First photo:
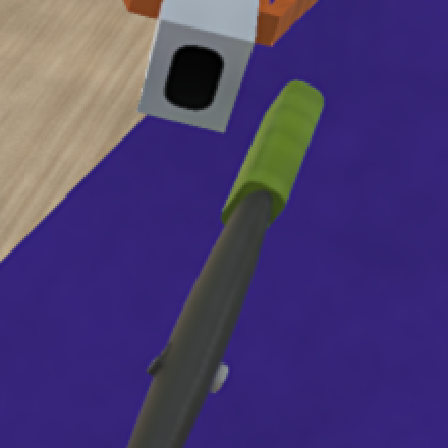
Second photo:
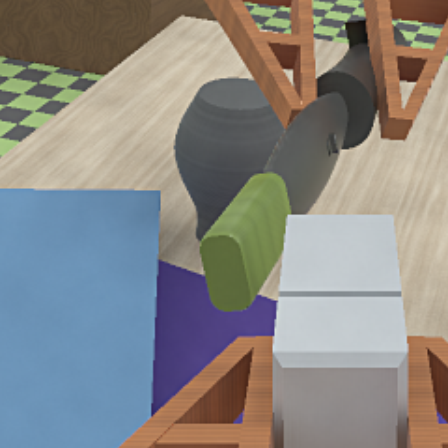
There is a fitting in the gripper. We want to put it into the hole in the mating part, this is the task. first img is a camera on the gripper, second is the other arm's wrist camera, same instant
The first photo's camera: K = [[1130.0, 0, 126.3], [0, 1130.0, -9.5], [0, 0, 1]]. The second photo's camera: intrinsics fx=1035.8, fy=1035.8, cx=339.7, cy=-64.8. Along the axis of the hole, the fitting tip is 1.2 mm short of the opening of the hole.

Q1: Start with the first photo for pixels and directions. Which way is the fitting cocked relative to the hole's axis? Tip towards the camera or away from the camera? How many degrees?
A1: 0°
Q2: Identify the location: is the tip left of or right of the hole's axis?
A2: right
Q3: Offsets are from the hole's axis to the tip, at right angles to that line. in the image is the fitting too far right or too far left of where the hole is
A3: too far right
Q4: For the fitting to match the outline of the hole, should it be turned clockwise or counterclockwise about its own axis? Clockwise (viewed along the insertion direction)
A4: counterclockwise
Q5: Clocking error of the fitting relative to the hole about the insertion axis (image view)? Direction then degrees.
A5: CW 12 deg
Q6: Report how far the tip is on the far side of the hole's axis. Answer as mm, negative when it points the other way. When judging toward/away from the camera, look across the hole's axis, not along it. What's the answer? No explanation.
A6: 1.6
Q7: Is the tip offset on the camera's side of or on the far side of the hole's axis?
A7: far side
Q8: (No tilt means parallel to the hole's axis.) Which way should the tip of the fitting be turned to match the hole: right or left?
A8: Left
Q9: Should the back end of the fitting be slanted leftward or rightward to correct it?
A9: It should be slanted rightward.
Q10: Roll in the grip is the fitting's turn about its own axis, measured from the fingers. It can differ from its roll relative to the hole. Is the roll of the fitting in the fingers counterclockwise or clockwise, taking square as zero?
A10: clockwise
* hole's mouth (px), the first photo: [193, 78]
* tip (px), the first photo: [294, 108]
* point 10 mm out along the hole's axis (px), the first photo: [183, 140]
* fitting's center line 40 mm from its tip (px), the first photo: [173, 402]
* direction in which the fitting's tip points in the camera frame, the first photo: [0.37, -0.56, 0.74]
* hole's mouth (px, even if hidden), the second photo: [340, 281]
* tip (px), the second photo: [225, 273]
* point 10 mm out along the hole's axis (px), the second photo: [340, 235]
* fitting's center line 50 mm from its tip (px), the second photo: [335, 116]
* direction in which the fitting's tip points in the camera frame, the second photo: [-0.22, 0.15, -0.96]
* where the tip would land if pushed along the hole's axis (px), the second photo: [223, 279]
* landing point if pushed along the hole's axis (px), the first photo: [294, 101]
